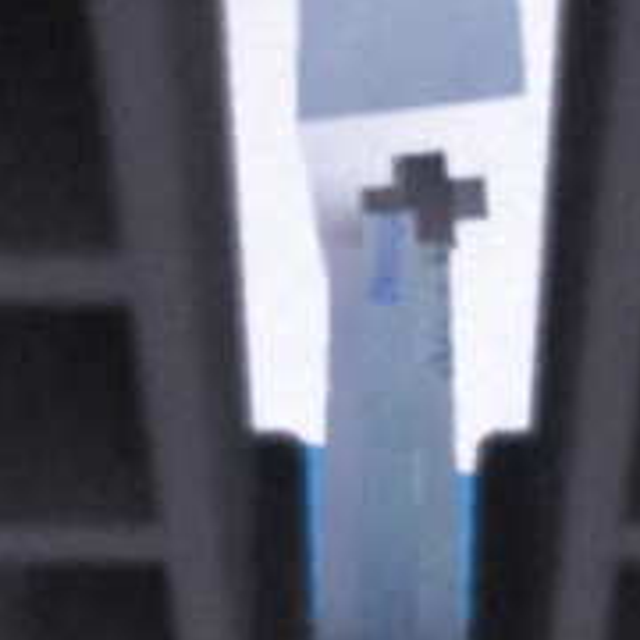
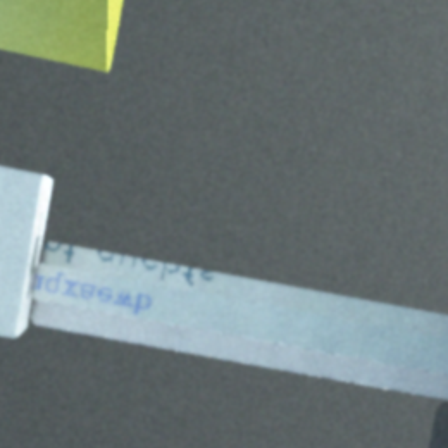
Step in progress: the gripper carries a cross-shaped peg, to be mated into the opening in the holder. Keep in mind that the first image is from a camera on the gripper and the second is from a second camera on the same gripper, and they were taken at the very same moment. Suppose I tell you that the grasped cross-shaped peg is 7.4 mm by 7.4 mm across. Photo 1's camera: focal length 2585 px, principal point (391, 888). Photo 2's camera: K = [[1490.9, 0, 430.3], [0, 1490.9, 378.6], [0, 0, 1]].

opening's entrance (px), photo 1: (424, 203)
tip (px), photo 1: (391, 263)
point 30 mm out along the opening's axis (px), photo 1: (436, 569)
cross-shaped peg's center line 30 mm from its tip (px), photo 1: (391, 559)
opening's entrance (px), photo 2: (34, 255)
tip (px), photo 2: (40, 283)
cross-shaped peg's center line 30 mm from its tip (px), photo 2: (368, 343)
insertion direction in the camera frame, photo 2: [-0.96, -0.17, -0.21]
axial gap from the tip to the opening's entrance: 0.7 mm
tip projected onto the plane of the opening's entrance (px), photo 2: (32, 281)
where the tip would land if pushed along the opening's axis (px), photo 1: (390, 255)
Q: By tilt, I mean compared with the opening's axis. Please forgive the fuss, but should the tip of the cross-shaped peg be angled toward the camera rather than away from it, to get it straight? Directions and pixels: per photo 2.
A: Yes
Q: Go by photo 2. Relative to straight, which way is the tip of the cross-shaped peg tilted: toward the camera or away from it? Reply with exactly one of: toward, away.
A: away
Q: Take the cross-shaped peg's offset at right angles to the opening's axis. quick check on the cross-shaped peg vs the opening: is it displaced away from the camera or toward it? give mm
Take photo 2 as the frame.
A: away from the camera, 3.8 mm
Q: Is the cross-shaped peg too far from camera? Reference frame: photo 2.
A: Yes
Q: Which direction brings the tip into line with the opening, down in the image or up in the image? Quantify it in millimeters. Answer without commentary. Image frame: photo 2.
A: up, 2.4 mm
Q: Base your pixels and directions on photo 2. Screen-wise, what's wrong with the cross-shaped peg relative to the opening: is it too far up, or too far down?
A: It's too far down on the screen.
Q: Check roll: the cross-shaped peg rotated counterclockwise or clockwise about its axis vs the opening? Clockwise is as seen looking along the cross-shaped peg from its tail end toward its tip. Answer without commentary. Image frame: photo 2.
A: clockwise
